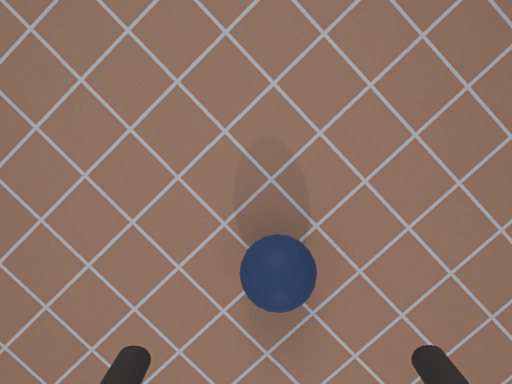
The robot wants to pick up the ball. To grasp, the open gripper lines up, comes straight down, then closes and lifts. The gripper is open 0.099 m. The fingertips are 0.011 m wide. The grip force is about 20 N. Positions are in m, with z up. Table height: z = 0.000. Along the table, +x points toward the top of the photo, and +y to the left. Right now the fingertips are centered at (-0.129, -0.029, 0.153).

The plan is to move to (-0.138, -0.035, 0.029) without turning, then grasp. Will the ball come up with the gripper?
Yes.

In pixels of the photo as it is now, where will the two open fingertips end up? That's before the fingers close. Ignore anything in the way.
(206, 272) and (354, 272)
